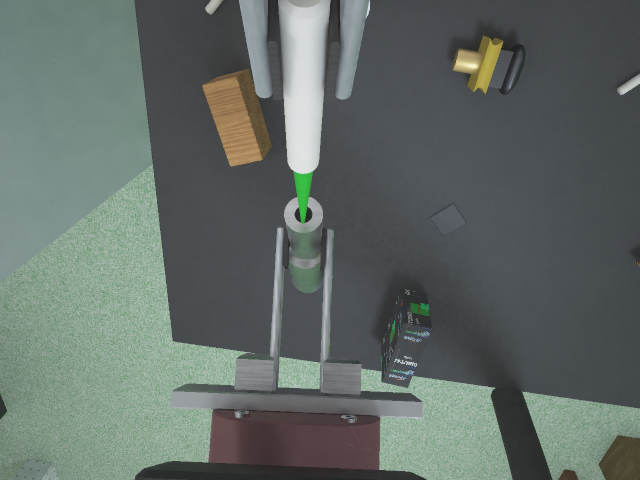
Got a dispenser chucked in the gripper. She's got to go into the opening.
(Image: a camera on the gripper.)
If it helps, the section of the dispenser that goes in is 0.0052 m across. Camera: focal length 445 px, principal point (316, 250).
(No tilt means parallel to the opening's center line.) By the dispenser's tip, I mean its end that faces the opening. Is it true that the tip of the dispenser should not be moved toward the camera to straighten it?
Yes

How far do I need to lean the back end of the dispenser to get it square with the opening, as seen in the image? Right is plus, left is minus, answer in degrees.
-2°

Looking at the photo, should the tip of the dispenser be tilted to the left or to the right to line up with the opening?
To the right.

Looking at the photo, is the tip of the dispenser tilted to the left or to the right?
To the left.

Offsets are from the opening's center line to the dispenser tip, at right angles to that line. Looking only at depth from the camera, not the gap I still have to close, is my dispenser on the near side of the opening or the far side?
It's on the near side.
